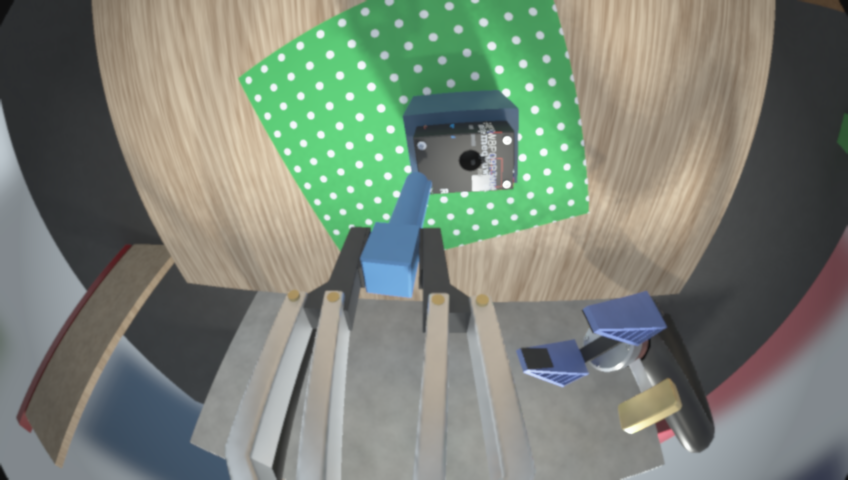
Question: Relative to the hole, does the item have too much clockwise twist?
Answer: Yes.
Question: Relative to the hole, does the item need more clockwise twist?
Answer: No.
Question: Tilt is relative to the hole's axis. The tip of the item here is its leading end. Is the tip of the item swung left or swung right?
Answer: It's swung right.
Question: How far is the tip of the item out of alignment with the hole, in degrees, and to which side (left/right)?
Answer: 3.7 degrees, right
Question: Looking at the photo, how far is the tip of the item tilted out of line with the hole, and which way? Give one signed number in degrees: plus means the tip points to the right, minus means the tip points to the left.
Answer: 3.7°
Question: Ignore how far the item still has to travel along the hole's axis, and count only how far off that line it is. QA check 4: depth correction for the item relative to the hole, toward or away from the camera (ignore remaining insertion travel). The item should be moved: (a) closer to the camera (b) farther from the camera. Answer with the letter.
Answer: a
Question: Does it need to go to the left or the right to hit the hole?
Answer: right
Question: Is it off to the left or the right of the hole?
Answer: left
